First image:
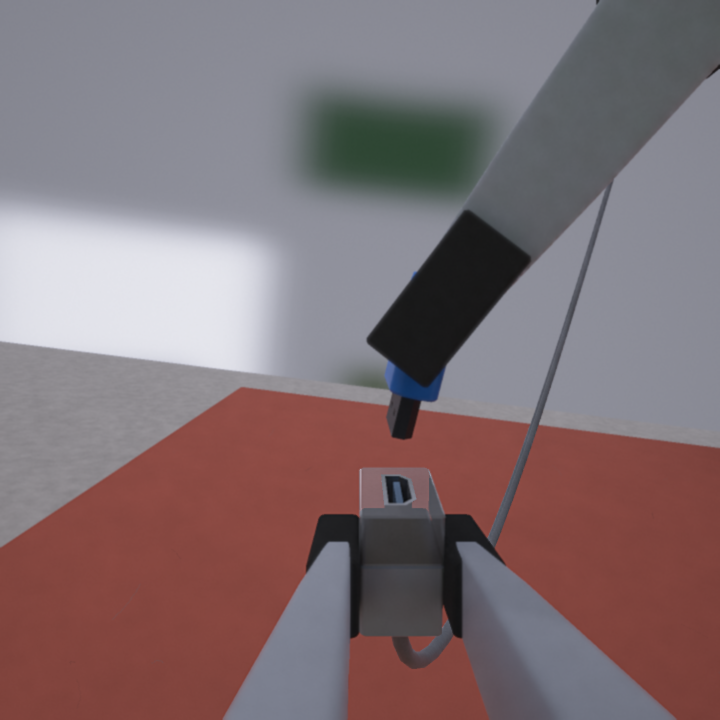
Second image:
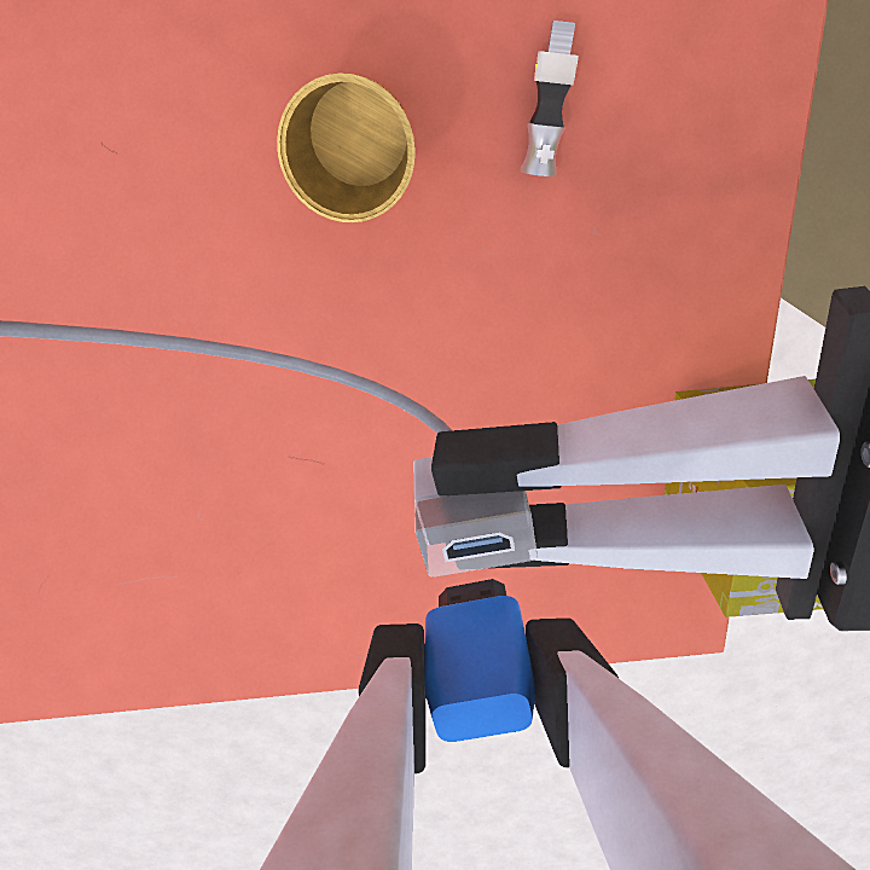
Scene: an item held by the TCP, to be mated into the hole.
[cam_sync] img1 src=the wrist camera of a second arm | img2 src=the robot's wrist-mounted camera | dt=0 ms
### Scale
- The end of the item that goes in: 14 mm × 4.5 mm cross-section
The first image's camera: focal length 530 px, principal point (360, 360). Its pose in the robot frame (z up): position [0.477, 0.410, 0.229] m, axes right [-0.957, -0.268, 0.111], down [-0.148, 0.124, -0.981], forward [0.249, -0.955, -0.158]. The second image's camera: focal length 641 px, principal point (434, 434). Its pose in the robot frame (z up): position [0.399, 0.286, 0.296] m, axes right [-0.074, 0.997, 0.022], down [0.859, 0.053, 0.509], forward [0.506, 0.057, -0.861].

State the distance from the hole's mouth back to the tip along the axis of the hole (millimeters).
12 mm
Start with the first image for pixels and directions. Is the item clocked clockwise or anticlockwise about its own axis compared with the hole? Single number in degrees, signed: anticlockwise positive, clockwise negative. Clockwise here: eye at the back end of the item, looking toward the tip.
2
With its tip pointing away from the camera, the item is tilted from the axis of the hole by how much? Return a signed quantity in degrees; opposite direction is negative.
-1
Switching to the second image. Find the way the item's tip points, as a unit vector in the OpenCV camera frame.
[0.00, -0.41, 0.91]
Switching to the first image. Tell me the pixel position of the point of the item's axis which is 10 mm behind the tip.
(409, 384)
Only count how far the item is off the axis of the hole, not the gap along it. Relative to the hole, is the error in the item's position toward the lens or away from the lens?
Away from the lens
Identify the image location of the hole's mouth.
(398, 488)
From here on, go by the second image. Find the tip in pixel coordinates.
(471, 590)
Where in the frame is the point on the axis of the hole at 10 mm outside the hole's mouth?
(482, 581)
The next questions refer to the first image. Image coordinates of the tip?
(398, 429)
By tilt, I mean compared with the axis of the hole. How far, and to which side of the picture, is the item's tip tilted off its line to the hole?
13° to the left
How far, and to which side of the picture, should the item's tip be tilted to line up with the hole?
13° to the right
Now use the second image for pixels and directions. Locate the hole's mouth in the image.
(477, 546)
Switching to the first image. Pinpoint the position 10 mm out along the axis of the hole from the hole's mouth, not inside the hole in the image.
(398, 443)
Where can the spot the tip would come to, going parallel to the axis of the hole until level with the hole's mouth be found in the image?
(397, 484)
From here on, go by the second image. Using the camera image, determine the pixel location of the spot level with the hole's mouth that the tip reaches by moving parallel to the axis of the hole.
(466, 547)
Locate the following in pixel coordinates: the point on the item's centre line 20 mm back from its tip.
(477, 660)
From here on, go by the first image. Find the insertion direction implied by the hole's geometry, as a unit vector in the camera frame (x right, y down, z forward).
[0.00, 0.99, 0.16]
